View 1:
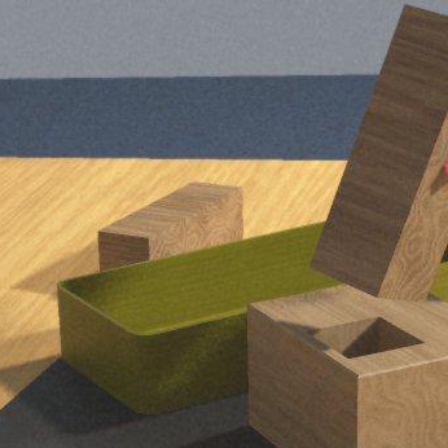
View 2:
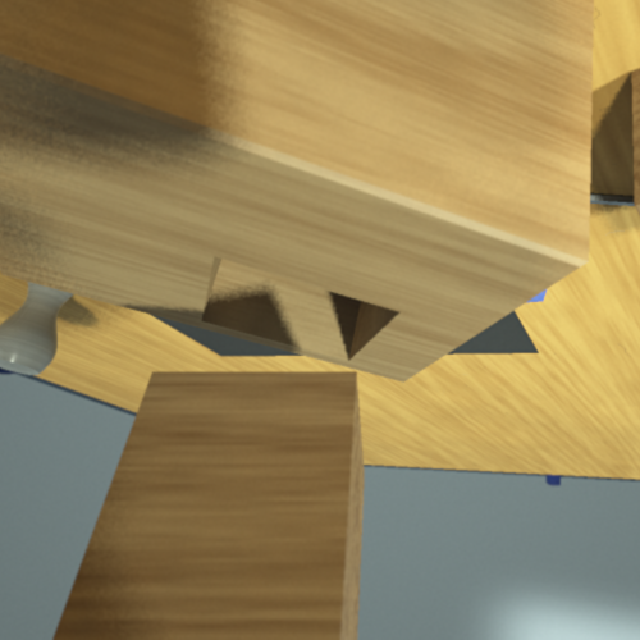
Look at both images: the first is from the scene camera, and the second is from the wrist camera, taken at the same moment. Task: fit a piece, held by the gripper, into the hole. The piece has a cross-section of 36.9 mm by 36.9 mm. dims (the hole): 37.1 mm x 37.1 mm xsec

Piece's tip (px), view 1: [366, 284]
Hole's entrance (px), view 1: [364, 337]
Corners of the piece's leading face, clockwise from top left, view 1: [308, 267], [357, 272], [424, 302], [376, 297]
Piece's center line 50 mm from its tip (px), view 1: [408, 174]
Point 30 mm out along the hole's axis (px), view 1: [365, 272]
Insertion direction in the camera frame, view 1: [0.09, 0.92, 0.38]
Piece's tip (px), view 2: [269, 429]
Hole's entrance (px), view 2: [292, 317]
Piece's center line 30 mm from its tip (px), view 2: [241, 584]
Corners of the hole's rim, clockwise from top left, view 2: [214, 256], [400, 312], [348, 361], [201, 321]
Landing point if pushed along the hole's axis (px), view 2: [297, 318]
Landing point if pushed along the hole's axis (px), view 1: [365, 338]
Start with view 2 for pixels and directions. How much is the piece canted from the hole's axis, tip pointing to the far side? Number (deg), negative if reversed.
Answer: 22
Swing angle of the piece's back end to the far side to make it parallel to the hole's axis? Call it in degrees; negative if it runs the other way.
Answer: 22
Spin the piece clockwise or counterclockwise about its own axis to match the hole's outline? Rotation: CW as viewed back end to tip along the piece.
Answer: Clockwise
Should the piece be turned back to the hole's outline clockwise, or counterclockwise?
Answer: clockwise
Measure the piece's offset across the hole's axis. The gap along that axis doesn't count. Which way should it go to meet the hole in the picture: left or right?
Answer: Left
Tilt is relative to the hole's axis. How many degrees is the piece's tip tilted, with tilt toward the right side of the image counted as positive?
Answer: -3°
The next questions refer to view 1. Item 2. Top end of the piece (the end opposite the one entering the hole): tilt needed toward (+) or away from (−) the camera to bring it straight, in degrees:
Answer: 11°
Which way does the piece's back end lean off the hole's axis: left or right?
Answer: Right
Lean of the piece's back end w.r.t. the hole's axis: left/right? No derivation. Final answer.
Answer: Right
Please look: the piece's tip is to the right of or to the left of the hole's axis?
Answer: Right
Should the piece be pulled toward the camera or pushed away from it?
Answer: pushed
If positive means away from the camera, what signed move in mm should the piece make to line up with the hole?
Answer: +1 mm
